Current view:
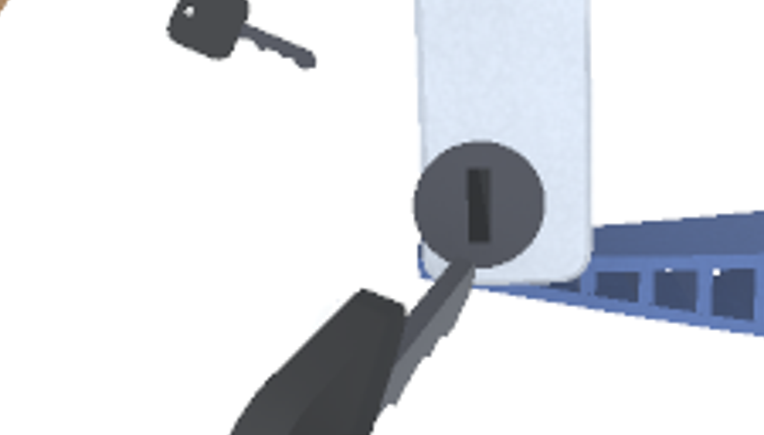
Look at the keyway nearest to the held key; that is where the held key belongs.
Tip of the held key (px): (463, 281)
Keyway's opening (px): (479, 205)
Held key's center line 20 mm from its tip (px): (403, 359)
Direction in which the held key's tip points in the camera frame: [0.40, -0.17, 0.90]
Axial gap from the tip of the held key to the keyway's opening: 0.6 mm
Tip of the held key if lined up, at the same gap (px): (479, 207)
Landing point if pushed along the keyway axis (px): (463, 280)

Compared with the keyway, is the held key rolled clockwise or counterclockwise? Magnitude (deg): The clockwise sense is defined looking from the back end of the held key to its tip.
18° clockwise

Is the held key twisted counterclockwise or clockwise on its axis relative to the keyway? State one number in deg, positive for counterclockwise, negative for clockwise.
-18

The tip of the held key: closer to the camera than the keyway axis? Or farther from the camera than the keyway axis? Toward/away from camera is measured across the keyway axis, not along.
Farther

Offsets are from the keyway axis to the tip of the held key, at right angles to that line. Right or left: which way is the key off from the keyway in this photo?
It's off to the left.
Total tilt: 17°
